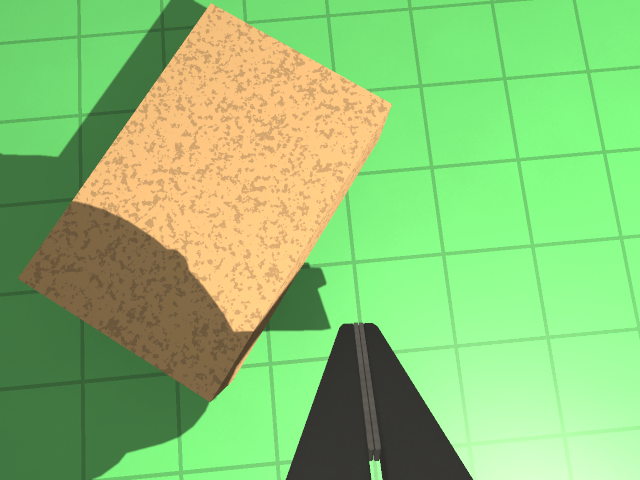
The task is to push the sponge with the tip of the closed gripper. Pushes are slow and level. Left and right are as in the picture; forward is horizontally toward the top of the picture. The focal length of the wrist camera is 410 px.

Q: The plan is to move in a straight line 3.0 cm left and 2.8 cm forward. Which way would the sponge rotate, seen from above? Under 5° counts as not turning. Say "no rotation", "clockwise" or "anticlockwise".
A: no rotation

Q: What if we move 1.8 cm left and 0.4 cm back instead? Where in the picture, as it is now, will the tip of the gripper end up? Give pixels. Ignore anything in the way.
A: [291, 344]

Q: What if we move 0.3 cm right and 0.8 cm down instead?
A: [365, 325]

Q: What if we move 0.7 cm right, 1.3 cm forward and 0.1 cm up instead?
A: [383, 277]
